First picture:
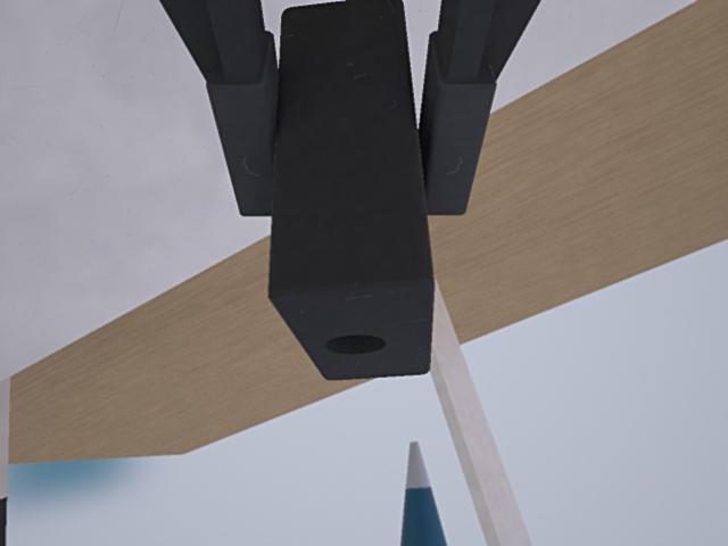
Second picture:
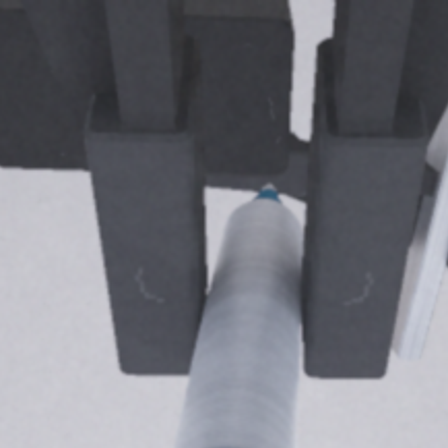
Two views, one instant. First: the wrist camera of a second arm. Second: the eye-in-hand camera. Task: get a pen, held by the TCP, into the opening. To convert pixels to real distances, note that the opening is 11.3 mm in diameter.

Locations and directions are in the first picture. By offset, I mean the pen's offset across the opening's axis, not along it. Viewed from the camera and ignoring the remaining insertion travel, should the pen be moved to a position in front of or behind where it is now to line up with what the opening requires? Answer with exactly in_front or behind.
behind

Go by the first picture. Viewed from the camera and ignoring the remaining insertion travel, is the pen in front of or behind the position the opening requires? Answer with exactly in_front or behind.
in_front

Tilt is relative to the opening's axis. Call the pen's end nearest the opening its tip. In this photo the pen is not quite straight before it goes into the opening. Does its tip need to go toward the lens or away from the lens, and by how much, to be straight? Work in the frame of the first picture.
Away from the lens, 3°

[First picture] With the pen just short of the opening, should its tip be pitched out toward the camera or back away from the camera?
Back away from the camera
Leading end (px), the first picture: [414, 442]
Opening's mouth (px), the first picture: [355, 345]
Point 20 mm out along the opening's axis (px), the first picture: [359, 459]
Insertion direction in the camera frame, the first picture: [-0.04, -0.90, 0.44]
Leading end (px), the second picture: [269, 187]
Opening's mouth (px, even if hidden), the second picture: [136, 84]
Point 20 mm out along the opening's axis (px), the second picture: [120, 114]
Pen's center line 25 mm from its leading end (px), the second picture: [261, 250]
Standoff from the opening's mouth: 20.5 mm
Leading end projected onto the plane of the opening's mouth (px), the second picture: [268, 149]
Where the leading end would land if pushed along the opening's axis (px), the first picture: [402, 294]
